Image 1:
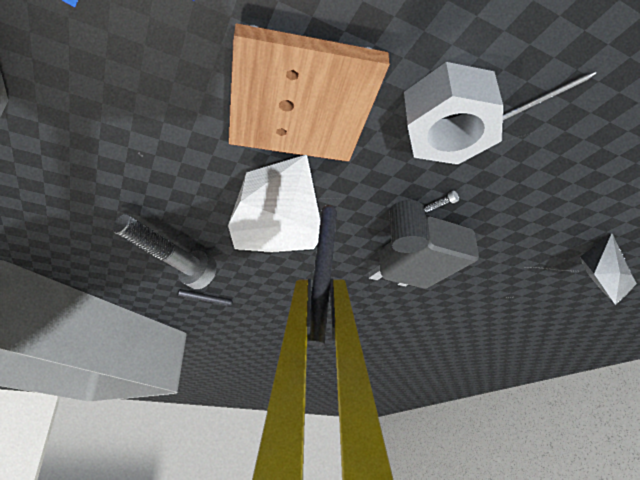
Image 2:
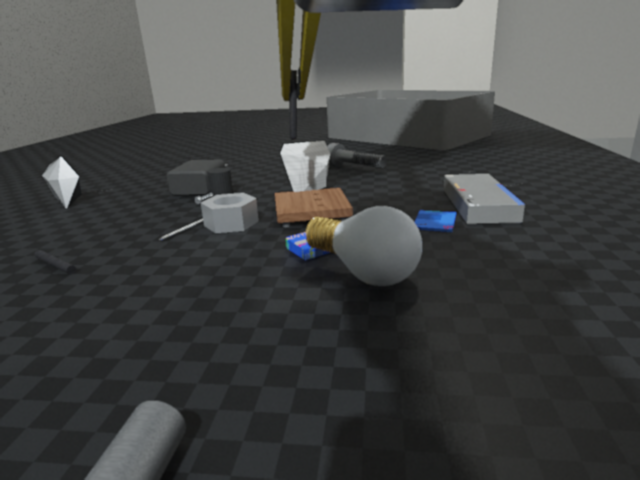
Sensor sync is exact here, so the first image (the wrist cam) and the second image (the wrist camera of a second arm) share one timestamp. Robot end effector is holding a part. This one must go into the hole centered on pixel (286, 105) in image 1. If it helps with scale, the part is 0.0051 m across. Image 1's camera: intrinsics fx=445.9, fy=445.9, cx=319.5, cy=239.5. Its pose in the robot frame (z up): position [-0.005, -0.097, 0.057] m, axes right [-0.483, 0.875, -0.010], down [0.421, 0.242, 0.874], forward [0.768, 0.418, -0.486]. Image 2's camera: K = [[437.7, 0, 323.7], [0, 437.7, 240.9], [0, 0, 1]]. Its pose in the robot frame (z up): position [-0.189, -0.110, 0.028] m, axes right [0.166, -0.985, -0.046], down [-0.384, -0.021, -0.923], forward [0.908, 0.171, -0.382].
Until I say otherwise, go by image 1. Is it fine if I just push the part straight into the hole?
Not yet. Swing the part's rear end 5° right and 2° closer to the camera, pivoting on its leading end. Move the part 15 mm left and 1 mm farther from the camera. Then guide it straight in.
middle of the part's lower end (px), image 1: (329, 206)
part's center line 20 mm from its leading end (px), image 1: (323, 264)
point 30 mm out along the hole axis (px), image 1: (282, 172)
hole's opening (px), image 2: (318, 199)
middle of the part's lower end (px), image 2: (293, 139)
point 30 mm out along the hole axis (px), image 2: (316, 157)
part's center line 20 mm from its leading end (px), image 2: (293, 108)
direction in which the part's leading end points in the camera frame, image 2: [-0.02, 0.95, 0.32]
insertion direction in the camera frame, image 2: [0.05, 0.92, 0.38]
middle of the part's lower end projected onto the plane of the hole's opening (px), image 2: (297, 202)
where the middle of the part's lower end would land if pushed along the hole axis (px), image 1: (329, 105)
